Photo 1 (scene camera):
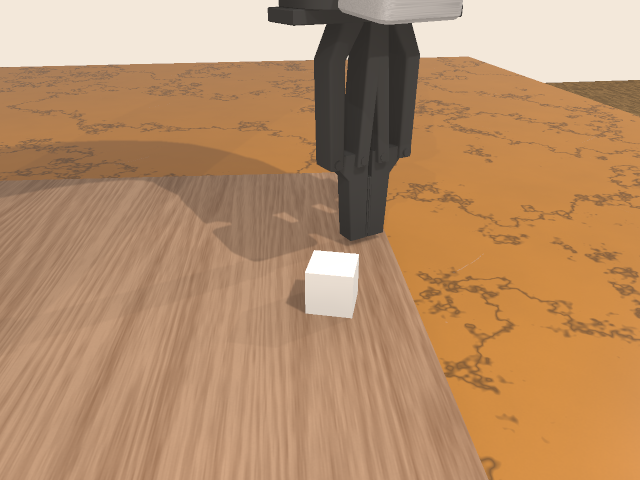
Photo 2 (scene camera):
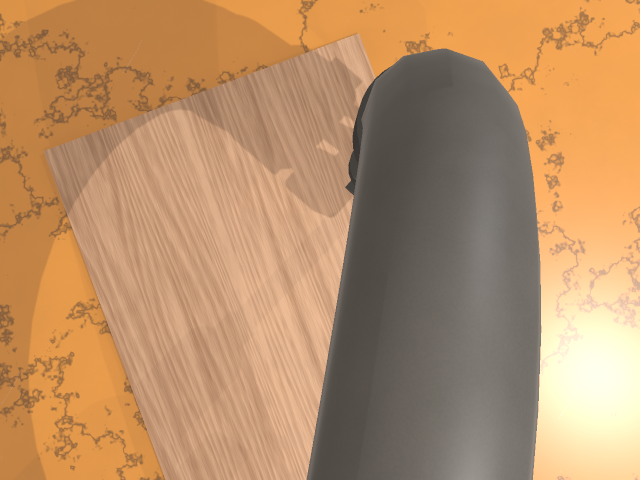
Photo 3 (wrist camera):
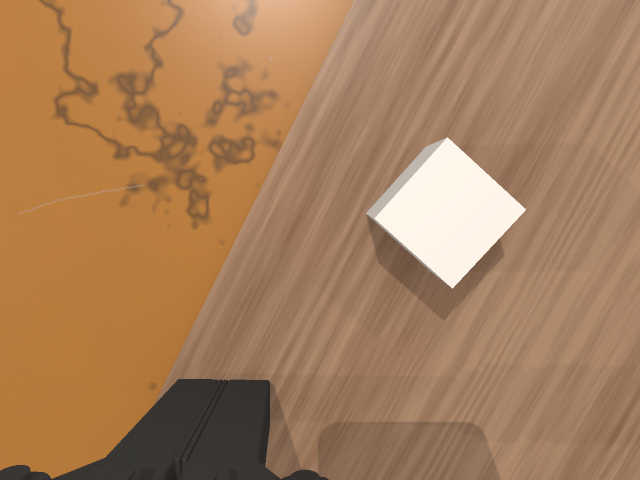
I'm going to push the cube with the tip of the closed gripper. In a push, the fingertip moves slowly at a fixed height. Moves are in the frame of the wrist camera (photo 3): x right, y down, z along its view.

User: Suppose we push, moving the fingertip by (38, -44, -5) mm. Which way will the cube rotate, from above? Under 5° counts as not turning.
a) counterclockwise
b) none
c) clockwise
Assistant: c
